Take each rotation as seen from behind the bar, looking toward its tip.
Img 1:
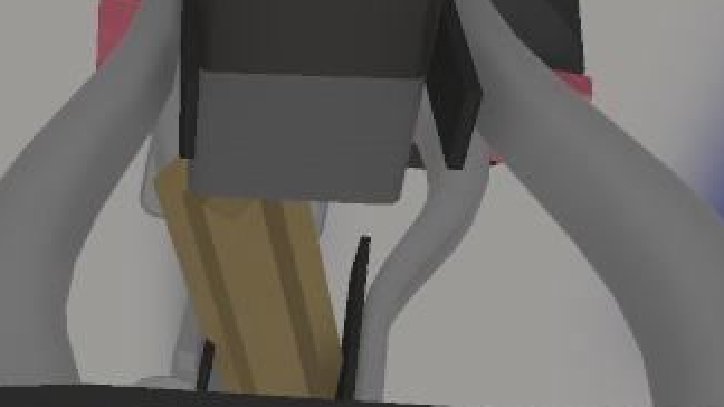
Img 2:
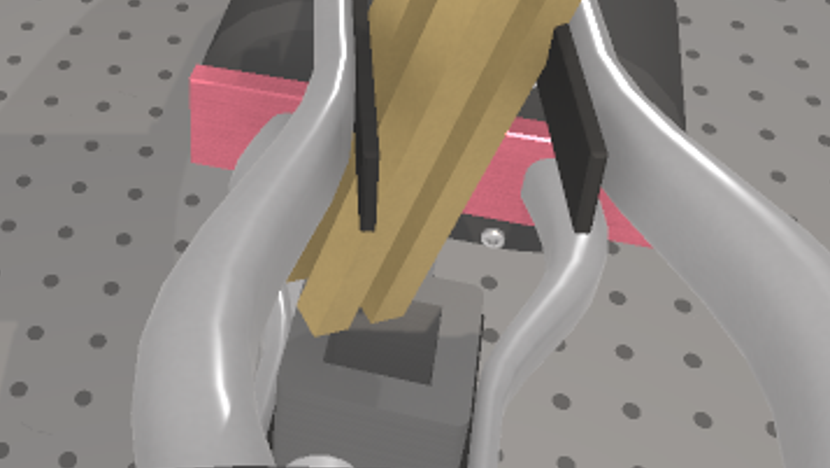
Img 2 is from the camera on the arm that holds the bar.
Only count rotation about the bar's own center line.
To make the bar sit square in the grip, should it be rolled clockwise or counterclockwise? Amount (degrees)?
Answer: clockwise, 28 deg
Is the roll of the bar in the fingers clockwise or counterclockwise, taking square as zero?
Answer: counterclockwise
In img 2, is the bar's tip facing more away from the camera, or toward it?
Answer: away
